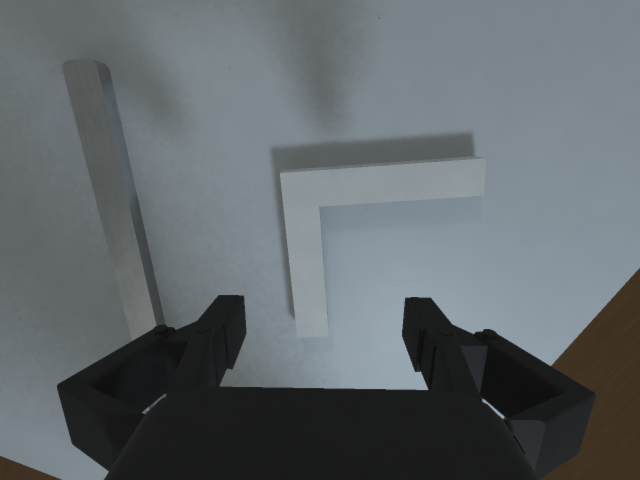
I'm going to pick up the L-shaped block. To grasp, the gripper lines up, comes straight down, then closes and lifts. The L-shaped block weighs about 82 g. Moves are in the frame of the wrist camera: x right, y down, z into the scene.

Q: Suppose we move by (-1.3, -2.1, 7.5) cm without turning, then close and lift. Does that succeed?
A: No

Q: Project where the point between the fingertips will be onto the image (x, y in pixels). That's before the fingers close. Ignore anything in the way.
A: (303, 259)

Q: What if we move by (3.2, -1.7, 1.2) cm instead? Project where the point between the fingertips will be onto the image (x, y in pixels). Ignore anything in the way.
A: (389, 274)

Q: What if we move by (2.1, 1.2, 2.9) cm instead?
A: (362, 327)

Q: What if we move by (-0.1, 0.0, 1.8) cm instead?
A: (320, 308)
